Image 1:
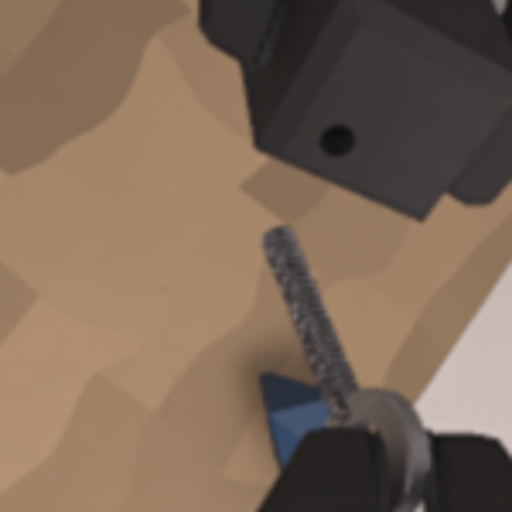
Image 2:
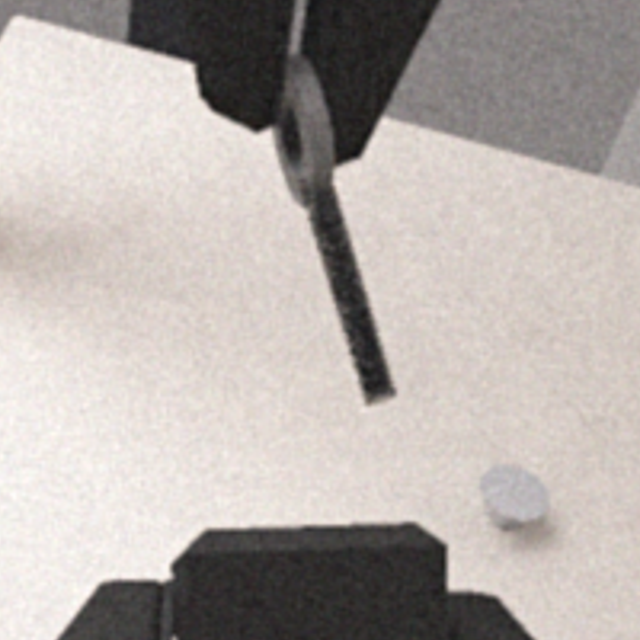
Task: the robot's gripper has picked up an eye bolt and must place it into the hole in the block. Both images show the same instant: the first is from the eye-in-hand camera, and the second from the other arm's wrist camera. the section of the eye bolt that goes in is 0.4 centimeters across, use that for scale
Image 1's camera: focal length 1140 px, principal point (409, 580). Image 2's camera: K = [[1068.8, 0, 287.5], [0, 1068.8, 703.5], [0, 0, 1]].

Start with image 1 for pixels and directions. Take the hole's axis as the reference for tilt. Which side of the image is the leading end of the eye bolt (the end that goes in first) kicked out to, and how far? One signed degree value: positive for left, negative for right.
9°
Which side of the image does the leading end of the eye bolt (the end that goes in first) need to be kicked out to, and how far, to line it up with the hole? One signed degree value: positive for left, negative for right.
-9°
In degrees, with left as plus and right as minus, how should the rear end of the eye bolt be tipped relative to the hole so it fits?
+9°
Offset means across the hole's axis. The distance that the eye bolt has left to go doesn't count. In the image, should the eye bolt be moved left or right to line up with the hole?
Right
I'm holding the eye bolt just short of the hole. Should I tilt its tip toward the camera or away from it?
Away from the camera.
